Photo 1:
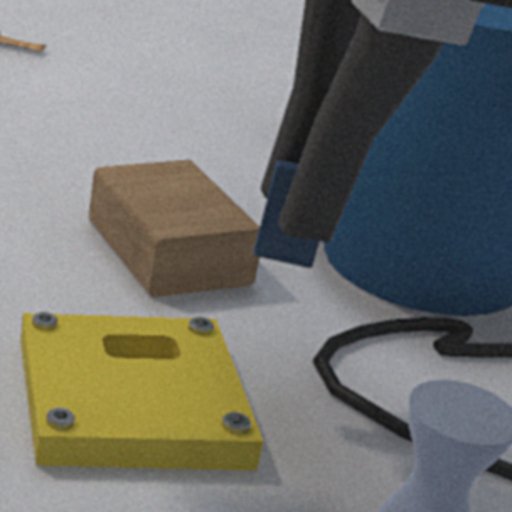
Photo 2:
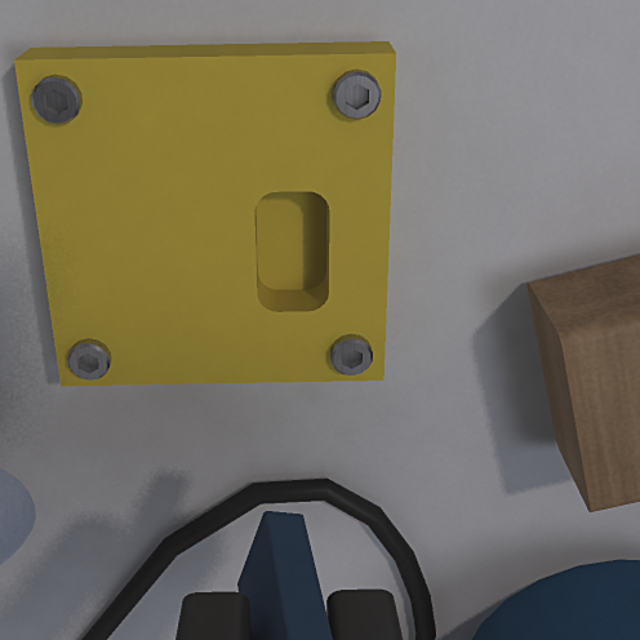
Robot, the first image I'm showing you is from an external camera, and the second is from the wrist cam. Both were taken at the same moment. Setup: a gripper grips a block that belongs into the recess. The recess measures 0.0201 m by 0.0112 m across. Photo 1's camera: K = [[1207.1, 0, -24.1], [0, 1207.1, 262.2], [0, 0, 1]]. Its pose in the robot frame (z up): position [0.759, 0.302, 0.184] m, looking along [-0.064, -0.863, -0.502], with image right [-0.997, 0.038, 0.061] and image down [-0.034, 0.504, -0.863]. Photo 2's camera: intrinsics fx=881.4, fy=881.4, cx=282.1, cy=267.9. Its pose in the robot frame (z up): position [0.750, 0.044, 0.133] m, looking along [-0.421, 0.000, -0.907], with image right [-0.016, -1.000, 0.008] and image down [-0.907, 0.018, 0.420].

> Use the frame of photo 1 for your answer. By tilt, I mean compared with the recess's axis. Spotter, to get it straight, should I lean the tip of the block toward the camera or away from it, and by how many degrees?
Away from the camera, 10°
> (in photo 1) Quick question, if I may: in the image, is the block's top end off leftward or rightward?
It is off 3° rightward.
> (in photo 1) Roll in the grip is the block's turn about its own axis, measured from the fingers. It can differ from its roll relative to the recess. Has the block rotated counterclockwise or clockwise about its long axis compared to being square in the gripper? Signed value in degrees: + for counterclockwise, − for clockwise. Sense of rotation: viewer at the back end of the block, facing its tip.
-17
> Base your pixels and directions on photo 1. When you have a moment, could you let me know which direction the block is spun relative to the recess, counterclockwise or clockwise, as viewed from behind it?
Clockwise
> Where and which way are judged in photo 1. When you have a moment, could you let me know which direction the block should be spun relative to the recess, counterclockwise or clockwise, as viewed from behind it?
Counterclockwise
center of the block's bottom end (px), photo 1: (282, 259)
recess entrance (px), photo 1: (141, 346)
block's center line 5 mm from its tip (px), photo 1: (287, 240)
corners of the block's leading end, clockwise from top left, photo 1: (255, 250), (309, 262), (309, 268), (255, 256)
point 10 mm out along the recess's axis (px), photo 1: (146, 314)
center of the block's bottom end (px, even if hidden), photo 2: (269, 547)
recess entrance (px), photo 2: (292, 253)
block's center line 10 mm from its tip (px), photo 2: (280, 608)
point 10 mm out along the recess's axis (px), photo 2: (293, 281)
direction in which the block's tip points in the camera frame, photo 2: [-0.16, -0.50, 0.85]
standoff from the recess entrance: 29.9 mm
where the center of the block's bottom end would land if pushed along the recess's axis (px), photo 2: (270, 421)
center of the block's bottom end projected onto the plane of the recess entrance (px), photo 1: (260, 358)
